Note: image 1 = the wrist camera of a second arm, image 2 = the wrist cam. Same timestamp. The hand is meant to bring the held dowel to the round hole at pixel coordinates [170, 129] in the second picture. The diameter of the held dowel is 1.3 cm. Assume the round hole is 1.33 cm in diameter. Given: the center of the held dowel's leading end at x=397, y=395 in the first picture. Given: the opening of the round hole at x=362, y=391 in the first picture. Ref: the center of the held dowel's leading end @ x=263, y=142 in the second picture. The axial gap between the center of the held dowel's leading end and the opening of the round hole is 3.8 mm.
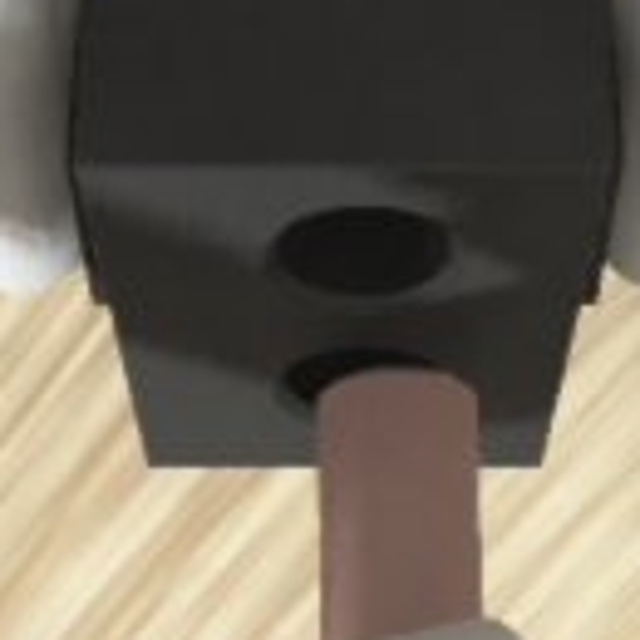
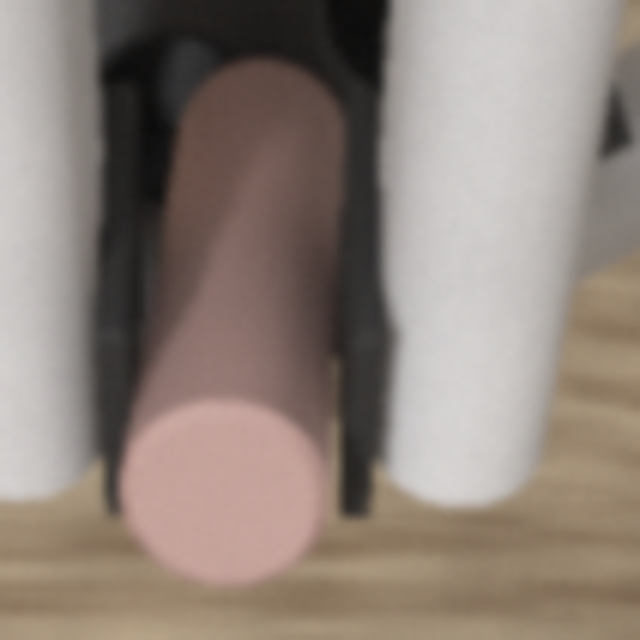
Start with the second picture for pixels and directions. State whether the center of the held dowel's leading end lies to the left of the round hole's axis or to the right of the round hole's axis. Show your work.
Tip at x=263, y=142, round hole at x=170, y=129
Gap along the axis ≈ 3.8 mm
Pushed straight in, it lands at x=263, y=124
Its miss has a component of 92.2 px to the right
Scale that way ≈ 12.62 px/mm
Offset = 92.2 / 12.62 = 7.3 mm
Answer: Right
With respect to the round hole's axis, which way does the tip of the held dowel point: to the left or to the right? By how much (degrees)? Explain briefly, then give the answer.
Tip at x=263, y=142
50 mm back along its center line: x=227, y=480
If it were straight, that would be at x=266, y=451
The difference has a component of 38.2 px to the left
At about 16.04 px/mm, that's 38.2 / 16.04 = 2.4 mm
Its back end leans asin(2.4 / 50) = 3° that way, so its tip points to the right
Answer: Right, 3°
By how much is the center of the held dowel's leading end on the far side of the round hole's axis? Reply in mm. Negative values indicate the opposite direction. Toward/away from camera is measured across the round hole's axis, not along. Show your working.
The second picture: tip at x=263, y=142, round hole at x=170, y=129
The first picture: tip at x=397, y=395, round hole at x=362, y=391
Let g be the gap along the axis, d the offset away from the second picture's camera, and s the offset to the right in the second picture
s ≈ 7.3 mm
In the second picture it looks 0.3 mm out along the axis: 0.35 g + 0.94 d - 0.05 s = 0.3
In the first picture it looks 0.4 mm out along the axis: 0.89 g + 0.21 d - 0.4 s = 0.4
Solving: g = 3.9 mm, d = -0.7 mm
Answer: -0.7
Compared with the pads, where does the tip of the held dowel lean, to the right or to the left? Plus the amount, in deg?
Right, 3°
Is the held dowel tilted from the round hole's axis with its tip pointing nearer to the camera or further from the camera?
Nearer
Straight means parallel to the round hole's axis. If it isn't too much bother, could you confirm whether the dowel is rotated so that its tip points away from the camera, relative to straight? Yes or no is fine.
No
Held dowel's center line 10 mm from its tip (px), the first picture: x=399, y=512
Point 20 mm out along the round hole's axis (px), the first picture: x=362, y=611
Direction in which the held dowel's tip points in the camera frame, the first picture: [-0.02, -0.98, 0.19]
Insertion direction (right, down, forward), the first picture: [0.00, -0.97, 0.25]
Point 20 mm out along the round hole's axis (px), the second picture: x=163, y=233
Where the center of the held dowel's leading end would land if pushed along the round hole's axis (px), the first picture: x=396, y=352
